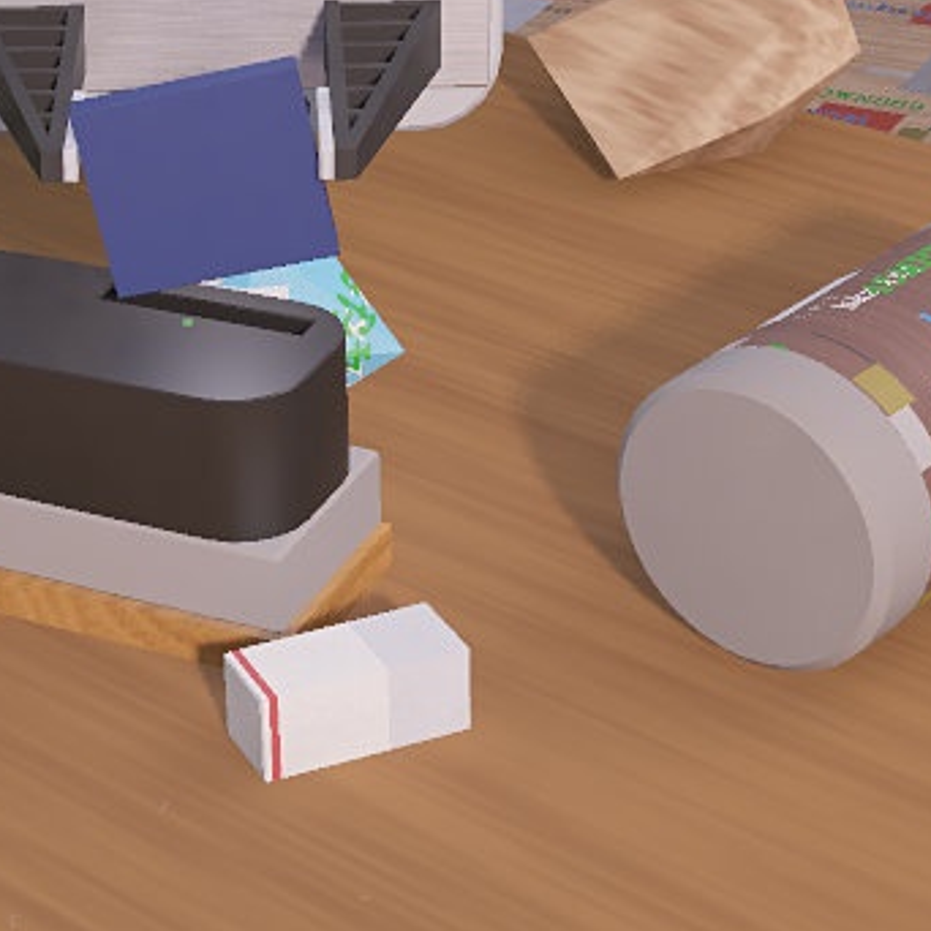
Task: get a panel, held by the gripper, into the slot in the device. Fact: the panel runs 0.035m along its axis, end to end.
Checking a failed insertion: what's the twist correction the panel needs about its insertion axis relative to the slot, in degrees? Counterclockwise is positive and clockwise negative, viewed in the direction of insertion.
-26°
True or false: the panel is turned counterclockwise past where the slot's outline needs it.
True
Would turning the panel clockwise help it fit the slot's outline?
Yes.
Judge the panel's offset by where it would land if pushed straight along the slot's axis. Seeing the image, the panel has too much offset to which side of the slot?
The right
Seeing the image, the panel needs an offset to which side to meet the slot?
The left
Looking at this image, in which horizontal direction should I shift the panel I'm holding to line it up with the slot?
To the left.
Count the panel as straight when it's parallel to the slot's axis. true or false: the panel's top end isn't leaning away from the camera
true
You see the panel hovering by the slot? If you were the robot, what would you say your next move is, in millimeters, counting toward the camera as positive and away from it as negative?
+2.0 mm
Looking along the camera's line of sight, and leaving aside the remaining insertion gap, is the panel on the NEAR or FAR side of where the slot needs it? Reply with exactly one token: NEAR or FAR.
FAR
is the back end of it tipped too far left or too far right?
left
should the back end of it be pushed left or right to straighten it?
right
